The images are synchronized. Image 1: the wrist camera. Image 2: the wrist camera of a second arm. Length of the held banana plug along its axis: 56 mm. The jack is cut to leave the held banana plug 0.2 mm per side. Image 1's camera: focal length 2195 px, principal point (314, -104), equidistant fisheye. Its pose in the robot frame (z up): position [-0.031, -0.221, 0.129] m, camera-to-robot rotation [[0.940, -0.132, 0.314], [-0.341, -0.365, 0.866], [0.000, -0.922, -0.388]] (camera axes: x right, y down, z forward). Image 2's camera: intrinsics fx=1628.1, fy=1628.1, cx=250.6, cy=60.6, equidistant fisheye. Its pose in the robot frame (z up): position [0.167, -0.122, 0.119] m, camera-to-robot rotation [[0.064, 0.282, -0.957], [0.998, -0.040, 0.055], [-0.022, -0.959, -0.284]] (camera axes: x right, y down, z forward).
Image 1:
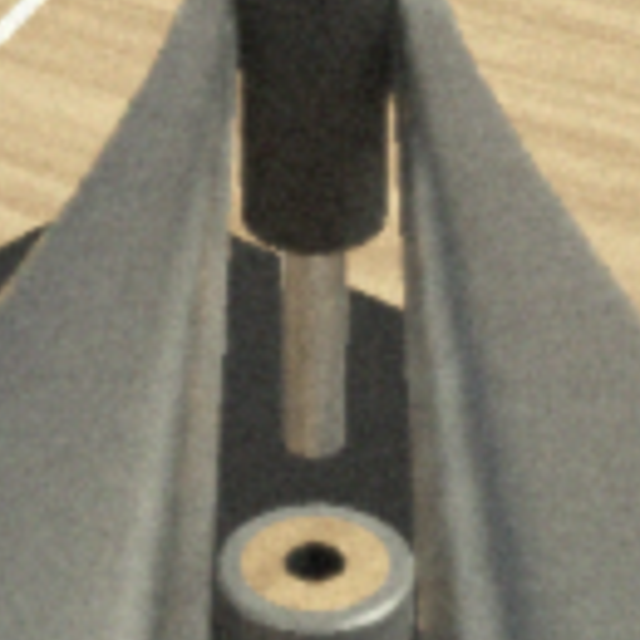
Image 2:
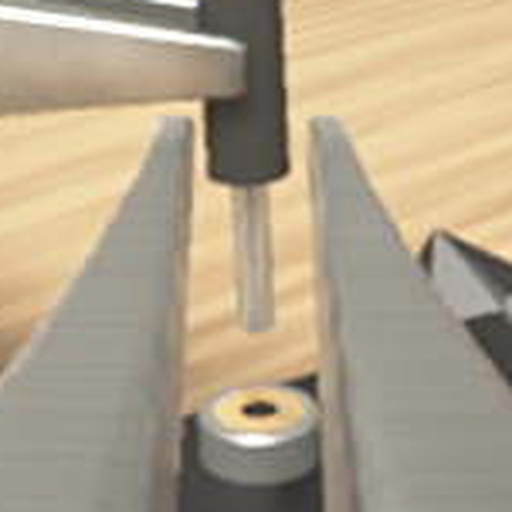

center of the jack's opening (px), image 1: (315, 562)
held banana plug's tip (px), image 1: (313, 445)
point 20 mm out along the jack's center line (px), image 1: (315, 320)
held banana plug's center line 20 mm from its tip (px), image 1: (314, 186)
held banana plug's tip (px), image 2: (257, 328)
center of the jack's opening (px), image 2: (259, 410)
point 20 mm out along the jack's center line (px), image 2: (255, 244)
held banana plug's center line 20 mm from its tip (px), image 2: (247, 154)
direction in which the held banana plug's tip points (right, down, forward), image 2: [0.05, 0.96, 0.28]
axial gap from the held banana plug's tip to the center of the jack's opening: 10.1 mm
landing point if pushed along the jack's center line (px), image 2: (259, 409)
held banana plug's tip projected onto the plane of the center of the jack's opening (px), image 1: (314, 562)
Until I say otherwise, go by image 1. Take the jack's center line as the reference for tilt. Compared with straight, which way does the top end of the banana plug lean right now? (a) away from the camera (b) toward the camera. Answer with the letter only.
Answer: b
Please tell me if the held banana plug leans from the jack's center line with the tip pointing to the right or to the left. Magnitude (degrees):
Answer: 0°
